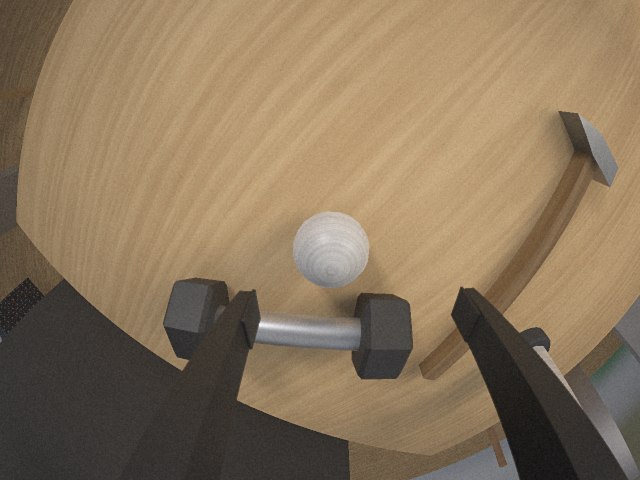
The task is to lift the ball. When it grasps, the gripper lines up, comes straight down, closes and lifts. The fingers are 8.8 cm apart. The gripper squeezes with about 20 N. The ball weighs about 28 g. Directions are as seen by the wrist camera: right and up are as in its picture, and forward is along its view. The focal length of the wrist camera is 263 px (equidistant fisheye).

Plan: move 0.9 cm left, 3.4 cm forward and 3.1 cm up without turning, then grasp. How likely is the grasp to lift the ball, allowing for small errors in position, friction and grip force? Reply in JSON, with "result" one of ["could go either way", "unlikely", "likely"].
{"result": "could go either way"}

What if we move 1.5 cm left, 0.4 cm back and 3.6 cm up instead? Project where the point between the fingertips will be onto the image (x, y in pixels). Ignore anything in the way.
(326, 218)

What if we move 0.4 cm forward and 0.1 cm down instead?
(360, 306)

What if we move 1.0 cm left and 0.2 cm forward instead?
(338, 304)

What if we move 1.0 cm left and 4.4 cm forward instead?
(333, 287)

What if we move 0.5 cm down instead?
(361, 317)

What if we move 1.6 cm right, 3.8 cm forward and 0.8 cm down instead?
(378, 301)

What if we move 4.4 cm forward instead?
(350, 286)

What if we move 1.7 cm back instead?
(368, 316)
